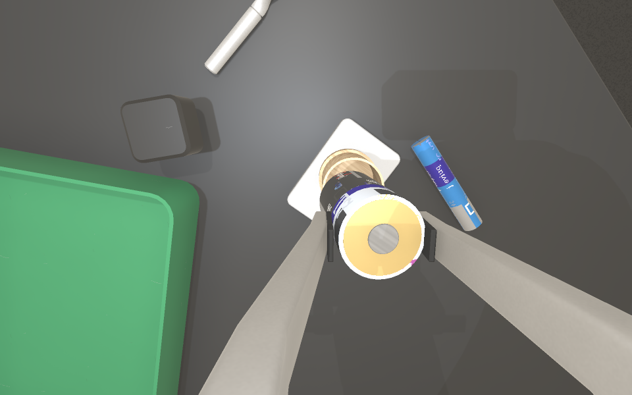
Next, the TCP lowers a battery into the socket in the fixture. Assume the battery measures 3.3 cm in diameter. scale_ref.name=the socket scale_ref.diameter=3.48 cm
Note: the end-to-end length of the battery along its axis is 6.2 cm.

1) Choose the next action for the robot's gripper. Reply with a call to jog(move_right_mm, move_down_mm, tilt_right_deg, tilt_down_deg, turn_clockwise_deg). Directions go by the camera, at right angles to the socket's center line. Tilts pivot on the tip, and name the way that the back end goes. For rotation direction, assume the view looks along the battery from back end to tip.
jog(4.5, -2.1, -6, 0, 0)
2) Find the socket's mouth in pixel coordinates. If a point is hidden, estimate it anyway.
(353, 188)
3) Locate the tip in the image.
(349, 201)
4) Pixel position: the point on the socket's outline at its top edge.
(354, 159)
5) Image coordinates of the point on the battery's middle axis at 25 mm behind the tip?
(360, 213)
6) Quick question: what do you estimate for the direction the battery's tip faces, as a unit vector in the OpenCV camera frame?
[-0.11, -0.22, 0.97]
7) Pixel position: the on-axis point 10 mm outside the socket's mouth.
(355, 191)
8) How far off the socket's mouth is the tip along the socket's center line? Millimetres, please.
Hard to tell from nearly end-on: roughly 18 to 40 mm. A look from the side would help.
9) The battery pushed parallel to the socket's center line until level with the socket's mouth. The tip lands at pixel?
(345, 191)
